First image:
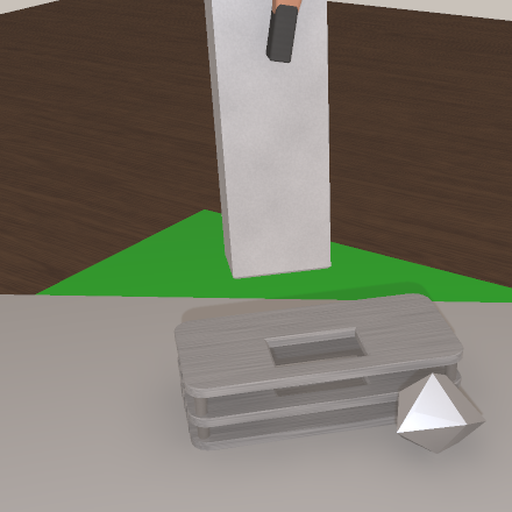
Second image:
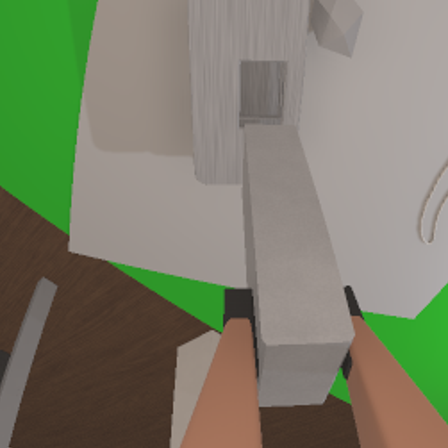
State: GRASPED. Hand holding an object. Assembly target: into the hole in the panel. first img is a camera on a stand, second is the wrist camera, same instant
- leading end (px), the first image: (277, 262)
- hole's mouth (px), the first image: (316, 346)
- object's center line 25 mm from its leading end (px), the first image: (274, 202)
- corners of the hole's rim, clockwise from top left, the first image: (266, 339), (354, 328), (368, 354), (276, 366)
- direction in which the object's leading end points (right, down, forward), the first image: [0.03, 0.83, 0.56]
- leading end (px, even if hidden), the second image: (267, 160)
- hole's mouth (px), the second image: (261, 96)
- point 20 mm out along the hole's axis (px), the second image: (265, 112)
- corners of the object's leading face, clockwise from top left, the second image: (246, 125), (292, 126), (285, 191), (244, 191)
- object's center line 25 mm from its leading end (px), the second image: (272, 191)
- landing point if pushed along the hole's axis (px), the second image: (260, 122)
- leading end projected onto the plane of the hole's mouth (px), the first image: (281, 351)
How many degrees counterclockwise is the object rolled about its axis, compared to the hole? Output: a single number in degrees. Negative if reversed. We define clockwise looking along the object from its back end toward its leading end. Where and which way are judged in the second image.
0
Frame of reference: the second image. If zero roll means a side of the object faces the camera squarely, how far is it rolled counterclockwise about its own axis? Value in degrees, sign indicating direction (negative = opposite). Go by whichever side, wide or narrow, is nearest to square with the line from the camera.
-11
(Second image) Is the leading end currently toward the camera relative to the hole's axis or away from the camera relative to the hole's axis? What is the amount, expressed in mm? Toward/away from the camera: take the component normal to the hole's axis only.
15.0 mm away
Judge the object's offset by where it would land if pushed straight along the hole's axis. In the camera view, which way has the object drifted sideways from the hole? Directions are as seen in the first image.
To the left
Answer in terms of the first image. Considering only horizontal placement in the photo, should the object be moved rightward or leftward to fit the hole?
It should be moved rightward.
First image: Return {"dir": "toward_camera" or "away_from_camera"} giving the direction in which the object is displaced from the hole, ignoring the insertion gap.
{"dir": "toward_camera"}
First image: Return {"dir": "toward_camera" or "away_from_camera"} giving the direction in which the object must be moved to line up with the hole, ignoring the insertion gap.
{"dir": "away_from_camera"}
